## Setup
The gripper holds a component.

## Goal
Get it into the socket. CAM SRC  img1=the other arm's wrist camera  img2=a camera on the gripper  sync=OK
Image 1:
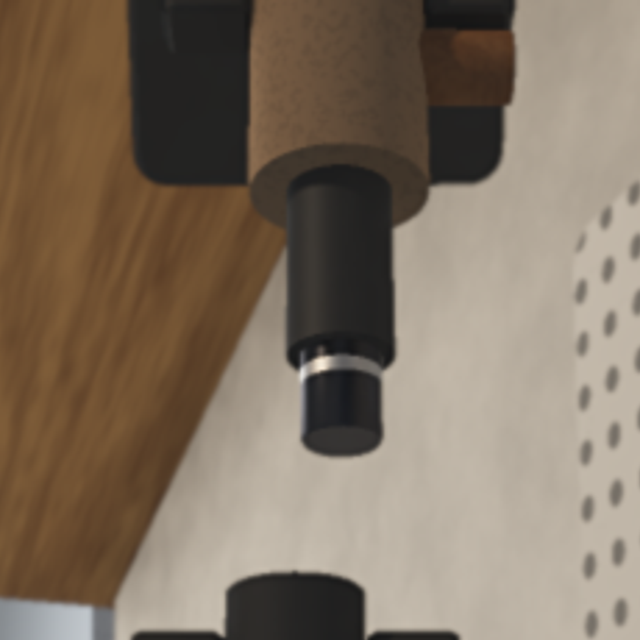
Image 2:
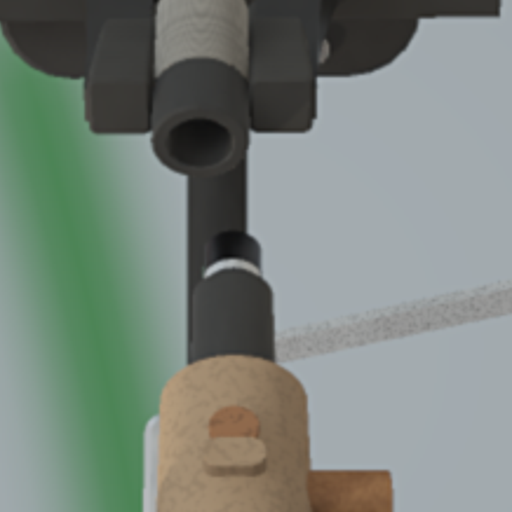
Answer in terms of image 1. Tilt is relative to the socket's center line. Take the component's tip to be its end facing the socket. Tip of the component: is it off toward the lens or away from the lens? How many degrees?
Toward the lens, 3°
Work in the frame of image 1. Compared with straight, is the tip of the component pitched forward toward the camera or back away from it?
The tip is pitched forward toward the camera.
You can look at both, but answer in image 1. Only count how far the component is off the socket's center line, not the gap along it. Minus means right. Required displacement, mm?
3.8 mm
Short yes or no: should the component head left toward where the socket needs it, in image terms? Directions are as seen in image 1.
Yes
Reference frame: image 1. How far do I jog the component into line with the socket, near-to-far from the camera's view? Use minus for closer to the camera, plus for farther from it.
+7.1 mm
